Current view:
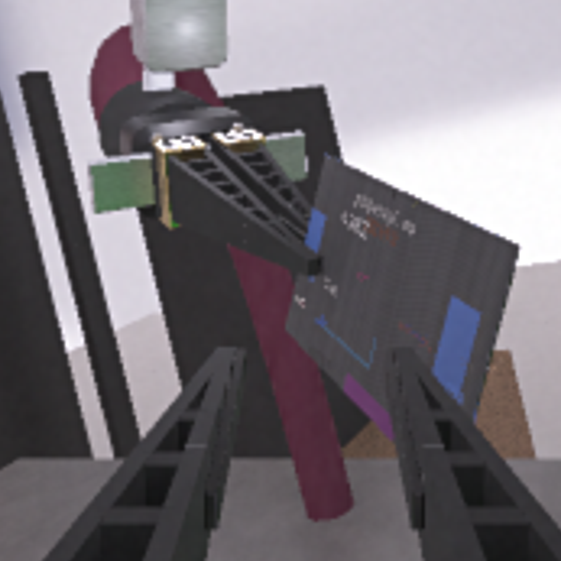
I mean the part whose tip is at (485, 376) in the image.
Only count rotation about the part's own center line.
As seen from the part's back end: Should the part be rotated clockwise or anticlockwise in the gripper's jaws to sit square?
clockwise
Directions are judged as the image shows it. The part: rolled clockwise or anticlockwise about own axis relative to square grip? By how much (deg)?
clockwise, 16.9 deg
